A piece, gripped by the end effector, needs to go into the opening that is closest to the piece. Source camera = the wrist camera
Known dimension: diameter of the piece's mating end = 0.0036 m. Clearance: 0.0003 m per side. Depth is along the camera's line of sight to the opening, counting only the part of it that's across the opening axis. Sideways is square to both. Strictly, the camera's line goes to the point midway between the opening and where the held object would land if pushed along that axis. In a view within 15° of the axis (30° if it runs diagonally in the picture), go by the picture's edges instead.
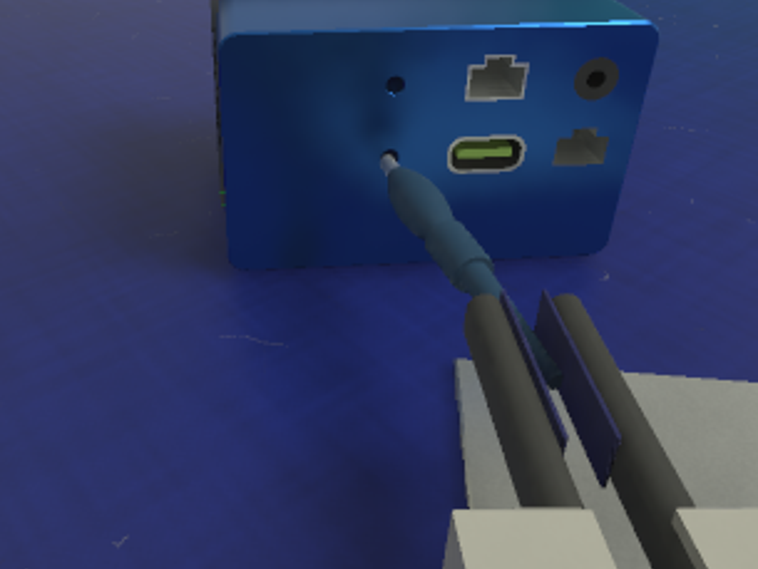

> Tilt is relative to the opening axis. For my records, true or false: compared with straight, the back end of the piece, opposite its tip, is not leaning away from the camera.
False

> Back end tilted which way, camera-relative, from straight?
Away from the camera.

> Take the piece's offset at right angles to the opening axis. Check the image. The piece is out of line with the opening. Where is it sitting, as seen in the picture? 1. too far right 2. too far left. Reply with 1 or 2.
2

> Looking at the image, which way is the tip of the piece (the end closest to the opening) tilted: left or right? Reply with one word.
left

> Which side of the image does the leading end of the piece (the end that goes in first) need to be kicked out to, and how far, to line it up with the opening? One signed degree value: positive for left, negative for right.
-8.3°

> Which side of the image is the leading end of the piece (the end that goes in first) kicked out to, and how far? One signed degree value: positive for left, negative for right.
8.3°
